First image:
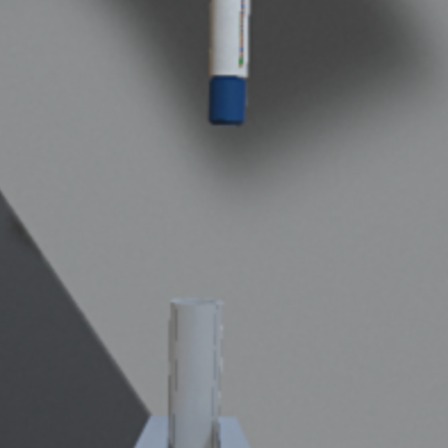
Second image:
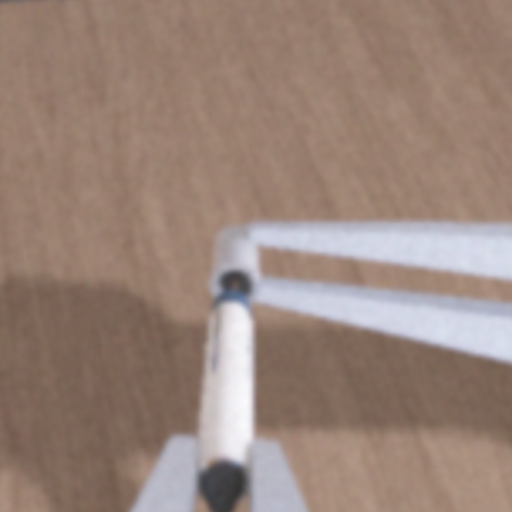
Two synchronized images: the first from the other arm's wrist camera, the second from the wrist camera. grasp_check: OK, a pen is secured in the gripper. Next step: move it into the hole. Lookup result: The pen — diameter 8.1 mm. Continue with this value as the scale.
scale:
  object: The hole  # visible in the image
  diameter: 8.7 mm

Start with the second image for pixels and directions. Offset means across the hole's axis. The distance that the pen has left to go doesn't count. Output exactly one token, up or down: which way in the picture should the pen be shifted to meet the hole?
down

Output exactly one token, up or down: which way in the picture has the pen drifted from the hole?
up
